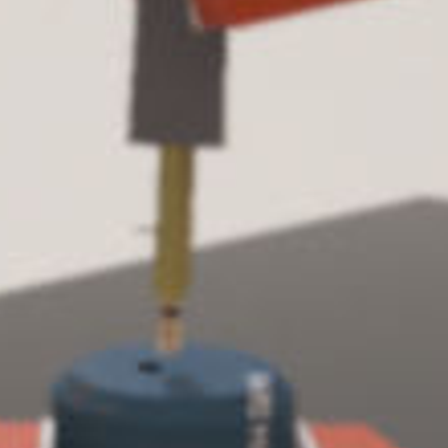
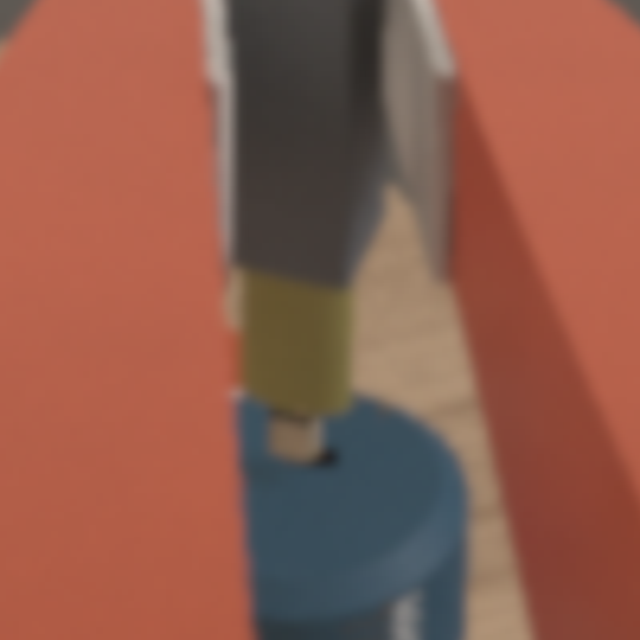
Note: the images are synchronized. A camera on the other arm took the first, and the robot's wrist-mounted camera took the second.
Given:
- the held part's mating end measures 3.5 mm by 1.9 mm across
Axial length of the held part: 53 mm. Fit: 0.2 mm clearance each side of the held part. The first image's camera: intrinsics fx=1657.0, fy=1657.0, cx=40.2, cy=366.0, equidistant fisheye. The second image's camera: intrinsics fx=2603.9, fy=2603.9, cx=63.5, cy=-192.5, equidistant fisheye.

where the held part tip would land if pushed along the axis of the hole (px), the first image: (168, 370)
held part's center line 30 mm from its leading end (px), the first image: (180, 61)
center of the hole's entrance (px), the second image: (312, 456)

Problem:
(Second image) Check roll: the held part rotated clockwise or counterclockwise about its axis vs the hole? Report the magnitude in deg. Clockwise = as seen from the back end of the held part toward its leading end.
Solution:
Can't tell exactly from this view: probably between 21.0 degrees clockwise and 12.0 degrees counterclockwise. A closer look or another angle would help.

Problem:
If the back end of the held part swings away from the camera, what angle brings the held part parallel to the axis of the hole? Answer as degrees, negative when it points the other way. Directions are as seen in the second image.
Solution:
2.3

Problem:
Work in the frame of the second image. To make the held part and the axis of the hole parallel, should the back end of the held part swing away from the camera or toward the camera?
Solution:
away

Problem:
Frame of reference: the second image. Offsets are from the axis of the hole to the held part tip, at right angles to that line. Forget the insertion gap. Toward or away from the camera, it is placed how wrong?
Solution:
Too much toward the camera

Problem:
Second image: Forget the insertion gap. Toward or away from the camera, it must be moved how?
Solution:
Away from the camera
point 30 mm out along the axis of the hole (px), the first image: (154, 82)
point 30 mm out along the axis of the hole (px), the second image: (298, 140)
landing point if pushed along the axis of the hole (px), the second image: (294, 471)
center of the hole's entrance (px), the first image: (149, 367)

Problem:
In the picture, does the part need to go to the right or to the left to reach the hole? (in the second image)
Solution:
It needs to go to the right.

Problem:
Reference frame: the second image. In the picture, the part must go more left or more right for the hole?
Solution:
More right

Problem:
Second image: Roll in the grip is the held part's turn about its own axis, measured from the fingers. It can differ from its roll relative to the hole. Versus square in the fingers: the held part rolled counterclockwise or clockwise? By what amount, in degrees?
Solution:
Can't tell exactly from this view: probably between 38.0 degrees clockwise and 5.0 degrees clockwise. A closer look or another angle would help.
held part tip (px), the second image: (293, 450)

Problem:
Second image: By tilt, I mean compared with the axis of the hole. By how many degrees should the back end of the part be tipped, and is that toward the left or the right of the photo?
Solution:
3.0°, toward the left.

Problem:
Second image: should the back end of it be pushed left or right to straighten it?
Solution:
left
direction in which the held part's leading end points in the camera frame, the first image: [-0.03, 0.98, 0.20]
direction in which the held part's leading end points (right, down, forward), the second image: [0.04, 0.86, 0.51]
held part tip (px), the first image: (168, 350)
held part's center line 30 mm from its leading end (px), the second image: (300, 139)

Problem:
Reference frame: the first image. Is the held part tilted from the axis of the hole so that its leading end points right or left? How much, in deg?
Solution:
left, 1.2 degrees

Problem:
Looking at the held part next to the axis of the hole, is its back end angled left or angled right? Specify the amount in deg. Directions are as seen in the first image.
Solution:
right, 1.2 degrees
